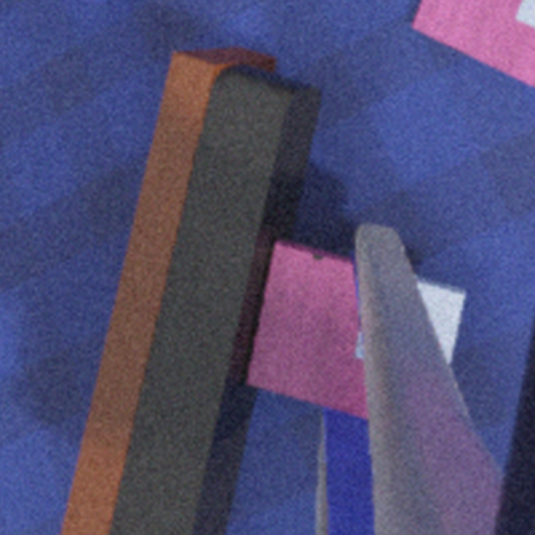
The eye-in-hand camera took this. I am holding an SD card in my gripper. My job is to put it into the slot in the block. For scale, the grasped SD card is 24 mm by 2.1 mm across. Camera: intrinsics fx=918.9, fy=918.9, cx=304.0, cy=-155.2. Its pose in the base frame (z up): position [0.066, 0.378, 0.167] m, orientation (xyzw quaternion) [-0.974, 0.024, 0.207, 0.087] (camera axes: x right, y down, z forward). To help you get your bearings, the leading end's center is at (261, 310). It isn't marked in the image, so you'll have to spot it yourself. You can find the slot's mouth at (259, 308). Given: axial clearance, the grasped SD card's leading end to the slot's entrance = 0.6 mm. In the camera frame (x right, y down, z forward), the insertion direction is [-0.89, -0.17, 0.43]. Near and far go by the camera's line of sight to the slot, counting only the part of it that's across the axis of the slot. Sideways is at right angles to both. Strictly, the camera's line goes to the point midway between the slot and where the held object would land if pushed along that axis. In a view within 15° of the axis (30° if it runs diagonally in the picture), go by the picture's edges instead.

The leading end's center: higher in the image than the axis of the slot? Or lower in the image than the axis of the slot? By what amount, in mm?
0 mm
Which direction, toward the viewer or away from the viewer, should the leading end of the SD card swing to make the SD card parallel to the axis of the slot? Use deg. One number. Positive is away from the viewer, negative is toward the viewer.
16
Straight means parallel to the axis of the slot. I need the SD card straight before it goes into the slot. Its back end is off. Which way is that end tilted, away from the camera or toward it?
Away from the camera.
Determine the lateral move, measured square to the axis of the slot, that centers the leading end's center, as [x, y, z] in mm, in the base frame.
[0.0, 0.1, -0.1]
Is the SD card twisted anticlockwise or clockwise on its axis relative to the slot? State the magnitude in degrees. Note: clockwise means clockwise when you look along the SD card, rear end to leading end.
5° anticlockwise
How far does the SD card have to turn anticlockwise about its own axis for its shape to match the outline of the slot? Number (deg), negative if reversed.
-5
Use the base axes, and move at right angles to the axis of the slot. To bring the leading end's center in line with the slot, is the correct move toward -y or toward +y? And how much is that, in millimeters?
0 mm
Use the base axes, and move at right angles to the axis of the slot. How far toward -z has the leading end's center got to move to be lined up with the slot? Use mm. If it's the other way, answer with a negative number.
0
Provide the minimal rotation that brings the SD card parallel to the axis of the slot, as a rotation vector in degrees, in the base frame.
[-4, -17, 0]
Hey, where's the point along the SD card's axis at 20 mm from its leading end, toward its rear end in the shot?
(377, 343)
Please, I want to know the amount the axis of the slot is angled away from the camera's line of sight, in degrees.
70
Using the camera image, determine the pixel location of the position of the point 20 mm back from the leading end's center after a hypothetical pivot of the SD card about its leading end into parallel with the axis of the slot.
(370, 358)
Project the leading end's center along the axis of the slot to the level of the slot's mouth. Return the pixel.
(258, 309)
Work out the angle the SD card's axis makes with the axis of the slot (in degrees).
18
